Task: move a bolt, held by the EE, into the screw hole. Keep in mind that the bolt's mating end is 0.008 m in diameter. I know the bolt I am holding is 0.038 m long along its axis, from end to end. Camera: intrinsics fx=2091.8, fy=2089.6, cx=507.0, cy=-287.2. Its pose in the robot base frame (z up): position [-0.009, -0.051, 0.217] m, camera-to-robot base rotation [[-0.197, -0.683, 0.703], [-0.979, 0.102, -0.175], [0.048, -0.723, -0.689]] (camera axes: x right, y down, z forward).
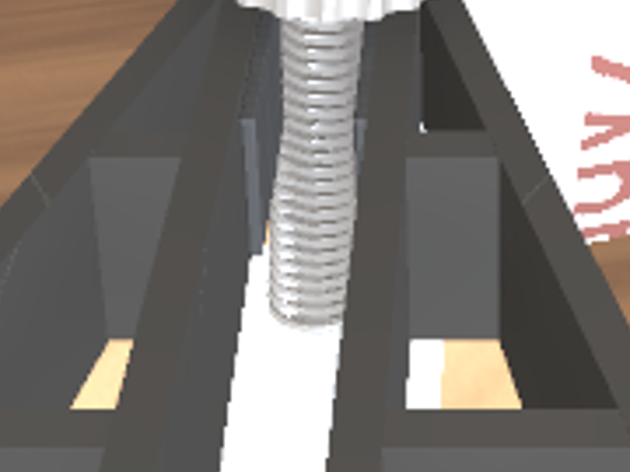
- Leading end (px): (315, 304)
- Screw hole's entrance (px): (310, 351)
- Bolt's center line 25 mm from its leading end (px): (326, 30)
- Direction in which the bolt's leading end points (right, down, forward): [-0.06, 0.93, 0.36]
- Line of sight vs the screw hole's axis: 29°
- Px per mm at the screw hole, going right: 12.1
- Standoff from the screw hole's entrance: 8.7 mm
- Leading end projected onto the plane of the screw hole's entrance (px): (317, 359)
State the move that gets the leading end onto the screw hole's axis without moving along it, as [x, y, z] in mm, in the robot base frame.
[0.9, 0.5, 0.0]
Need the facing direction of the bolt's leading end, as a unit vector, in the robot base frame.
[-0.37, 0.10, -0.92]
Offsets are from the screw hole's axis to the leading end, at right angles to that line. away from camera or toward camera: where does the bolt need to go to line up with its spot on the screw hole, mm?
away from camera, 0.8 mm
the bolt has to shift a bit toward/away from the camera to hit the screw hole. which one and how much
away, 0.8 mm
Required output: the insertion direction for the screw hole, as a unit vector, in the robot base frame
[0.00, 0.00, -1.00]
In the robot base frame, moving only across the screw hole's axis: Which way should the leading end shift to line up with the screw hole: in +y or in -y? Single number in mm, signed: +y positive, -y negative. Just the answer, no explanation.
0.5
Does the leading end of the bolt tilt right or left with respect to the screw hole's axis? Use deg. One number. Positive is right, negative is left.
-3
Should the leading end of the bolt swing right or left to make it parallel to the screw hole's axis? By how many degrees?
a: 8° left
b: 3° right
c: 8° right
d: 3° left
b
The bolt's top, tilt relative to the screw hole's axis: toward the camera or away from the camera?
Away
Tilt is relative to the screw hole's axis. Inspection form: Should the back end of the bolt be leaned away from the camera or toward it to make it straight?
The back end should be leaned 22° toward the camera.
